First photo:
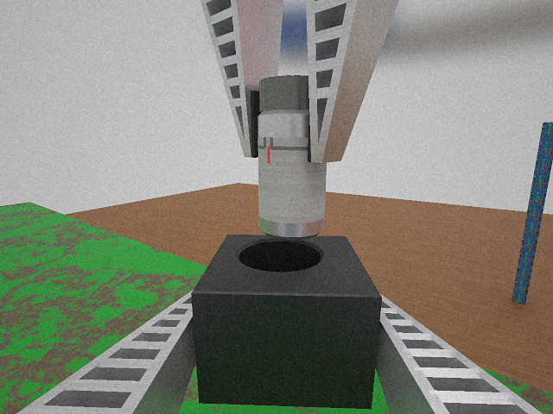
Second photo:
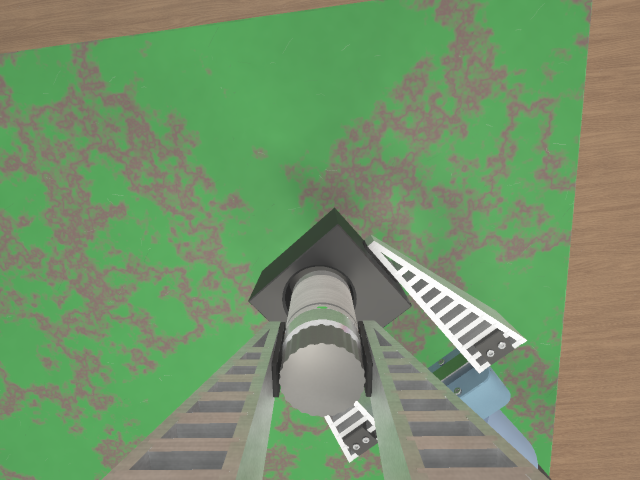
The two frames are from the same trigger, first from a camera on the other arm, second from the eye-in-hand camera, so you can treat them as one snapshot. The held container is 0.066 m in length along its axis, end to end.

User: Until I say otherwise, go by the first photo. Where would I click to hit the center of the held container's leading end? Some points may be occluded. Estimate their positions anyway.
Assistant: [291, 230]
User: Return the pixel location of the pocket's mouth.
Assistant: [279, 252]
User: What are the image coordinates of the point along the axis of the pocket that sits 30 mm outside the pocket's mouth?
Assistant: [280, 189]
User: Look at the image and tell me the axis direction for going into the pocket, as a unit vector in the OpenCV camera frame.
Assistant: [0.00, 0.97, 0.23]
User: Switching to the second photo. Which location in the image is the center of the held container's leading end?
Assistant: [321, 296]
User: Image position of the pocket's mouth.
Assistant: [319, 299]
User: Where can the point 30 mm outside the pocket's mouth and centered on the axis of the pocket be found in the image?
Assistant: [319, 328]
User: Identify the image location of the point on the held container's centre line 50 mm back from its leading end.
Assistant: [321, 353]
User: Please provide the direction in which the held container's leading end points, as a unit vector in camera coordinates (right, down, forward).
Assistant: [0.00, -0.27, 0.96]
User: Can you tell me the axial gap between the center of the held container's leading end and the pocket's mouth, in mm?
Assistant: 9.5 mm
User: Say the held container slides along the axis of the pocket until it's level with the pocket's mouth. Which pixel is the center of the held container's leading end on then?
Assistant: [321, 289]
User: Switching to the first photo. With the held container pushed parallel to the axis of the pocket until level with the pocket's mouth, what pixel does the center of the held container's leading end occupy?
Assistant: [290, 249]
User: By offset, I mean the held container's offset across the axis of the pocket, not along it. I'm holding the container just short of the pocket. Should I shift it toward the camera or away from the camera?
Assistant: I should shift it toward the camera.
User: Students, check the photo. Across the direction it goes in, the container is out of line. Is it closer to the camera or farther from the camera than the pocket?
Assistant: Farther
